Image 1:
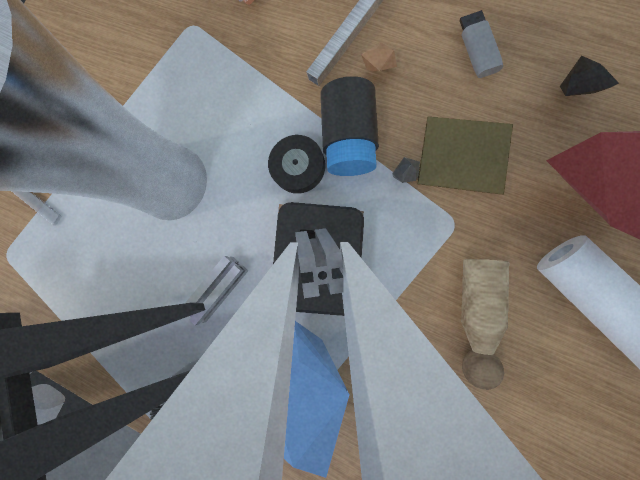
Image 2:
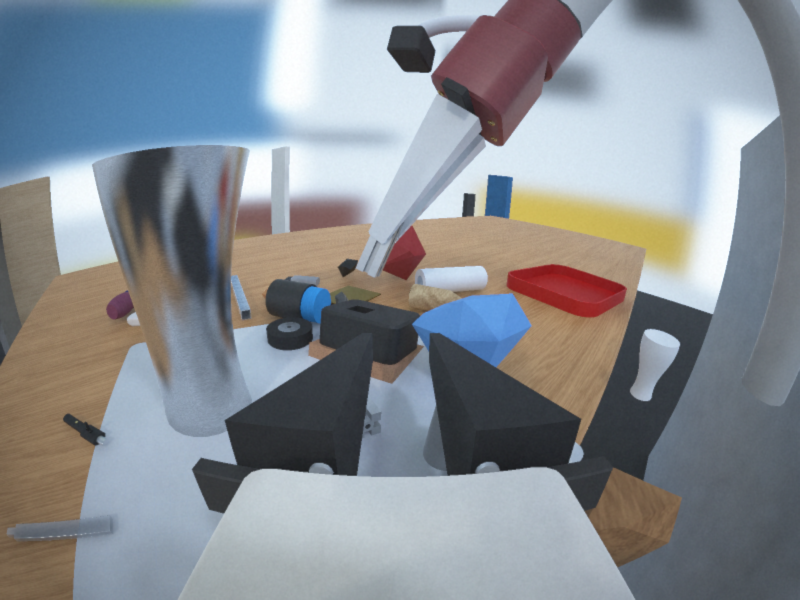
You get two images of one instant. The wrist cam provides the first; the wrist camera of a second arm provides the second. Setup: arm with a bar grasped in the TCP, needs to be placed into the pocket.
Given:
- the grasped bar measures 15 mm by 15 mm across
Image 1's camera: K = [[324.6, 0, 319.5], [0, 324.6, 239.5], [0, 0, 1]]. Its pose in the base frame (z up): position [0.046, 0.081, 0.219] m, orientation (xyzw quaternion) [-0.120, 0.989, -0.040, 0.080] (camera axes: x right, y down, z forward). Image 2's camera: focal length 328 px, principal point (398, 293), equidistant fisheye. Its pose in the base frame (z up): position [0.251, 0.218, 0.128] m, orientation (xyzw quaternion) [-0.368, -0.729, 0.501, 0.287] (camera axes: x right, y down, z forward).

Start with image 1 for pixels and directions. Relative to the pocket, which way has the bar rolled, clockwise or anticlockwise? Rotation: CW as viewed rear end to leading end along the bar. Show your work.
Across its leading end, its midline runs from (297, 247) to (327, 243)
Matched to the pocket, that would run from (297, 244) to (327, 246)
So it's rolled about 12° anticlockwise
=> Anticlockwise
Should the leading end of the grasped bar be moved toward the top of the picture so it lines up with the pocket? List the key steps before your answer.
Leading end at (312, 245), pocket at (312, 244)
Gap along the axis ≈ 28.0 mm
Pushed straight in, it lands at (312, 248)
Its miss has a component of 4.5 px toward the bottom of the picture
Scale that way ≈ 1.73 px/mm
Offset = 4.5 / 1.73 = 2.6 mm
=> Yes
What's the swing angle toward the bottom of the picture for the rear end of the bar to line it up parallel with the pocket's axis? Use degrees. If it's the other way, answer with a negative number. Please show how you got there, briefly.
Leading end at (312, 245)
30 mm back along its center line: (318, 262)
If it were straight, that would be at (312, 240)
The difference has a component of 22.1 px toward the bottom of the picture
At about 2.5 px/mm, that's 22.1 / 2.5 = 8.8 mm
Its rear end leans asin(8.8 / 30) = 17° that way, so its leading end points toward the top of the picture
=> -17
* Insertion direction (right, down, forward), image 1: [-0.02, 0.09, 1.00]
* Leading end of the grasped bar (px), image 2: (367, 272)
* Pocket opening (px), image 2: (361, 309)
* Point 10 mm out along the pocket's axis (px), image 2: (362, 296)
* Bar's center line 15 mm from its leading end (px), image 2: (376, 253)
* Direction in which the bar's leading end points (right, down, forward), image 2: [-0.42, 0.89, 0.19]
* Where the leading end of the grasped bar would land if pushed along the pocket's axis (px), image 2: (364, 310)
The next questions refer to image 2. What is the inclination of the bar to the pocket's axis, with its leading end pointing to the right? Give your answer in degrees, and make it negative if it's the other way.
-18
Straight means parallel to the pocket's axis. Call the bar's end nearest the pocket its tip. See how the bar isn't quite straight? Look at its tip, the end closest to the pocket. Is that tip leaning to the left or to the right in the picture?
Left
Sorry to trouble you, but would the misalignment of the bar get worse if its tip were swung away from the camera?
Yes
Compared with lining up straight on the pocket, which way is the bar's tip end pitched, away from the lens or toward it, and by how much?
Away from the lens, 3°
